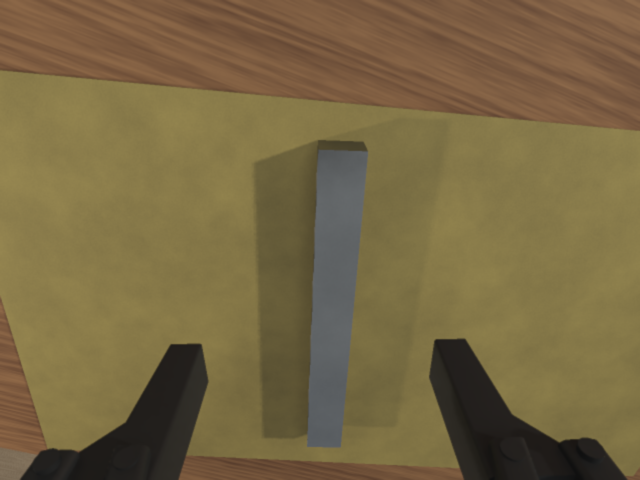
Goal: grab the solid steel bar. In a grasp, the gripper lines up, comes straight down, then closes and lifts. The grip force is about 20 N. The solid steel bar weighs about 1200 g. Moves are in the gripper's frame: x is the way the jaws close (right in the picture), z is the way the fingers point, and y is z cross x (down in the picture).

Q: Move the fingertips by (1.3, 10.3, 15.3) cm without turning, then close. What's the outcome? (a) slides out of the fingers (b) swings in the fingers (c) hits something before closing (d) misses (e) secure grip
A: e

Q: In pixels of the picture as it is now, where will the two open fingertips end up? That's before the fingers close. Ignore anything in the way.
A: (292, 318) and (379, 317)

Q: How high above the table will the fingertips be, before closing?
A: 0.7 cm

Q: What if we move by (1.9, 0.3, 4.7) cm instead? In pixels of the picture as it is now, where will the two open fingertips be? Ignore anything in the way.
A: (284, 281) and (447, 278)

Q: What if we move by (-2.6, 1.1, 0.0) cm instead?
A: (120, 393) and (338, 389)
